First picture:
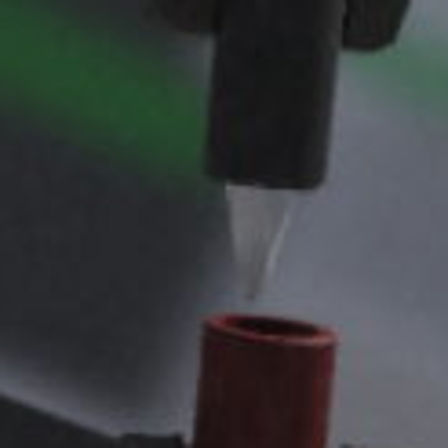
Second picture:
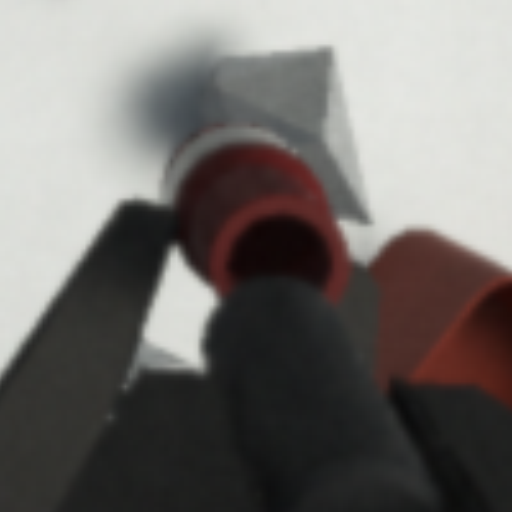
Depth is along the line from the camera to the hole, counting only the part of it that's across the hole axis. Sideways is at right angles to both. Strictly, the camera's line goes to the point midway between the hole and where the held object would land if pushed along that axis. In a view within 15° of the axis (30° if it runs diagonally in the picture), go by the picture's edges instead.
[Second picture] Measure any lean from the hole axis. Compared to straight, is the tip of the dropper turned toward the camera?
Yes

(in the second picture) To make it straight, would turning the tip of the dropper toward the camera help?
No

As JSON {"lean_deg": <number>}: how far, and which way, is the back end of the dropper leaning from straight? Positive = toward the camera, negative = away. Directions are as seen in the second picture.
{"lean_deg": -1.9}

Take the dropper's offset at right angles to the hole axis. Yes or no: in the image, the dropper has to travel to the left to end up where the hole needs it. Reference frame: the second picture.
No

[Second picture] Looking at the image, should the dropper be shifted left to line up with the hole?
No

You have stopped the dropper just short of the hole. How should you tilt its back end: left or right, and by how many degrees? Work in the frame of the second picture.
Right, 2.5°

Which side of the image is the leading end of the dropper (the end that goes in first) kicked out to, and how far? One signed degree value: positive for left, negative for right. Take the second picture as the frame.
-2.5°
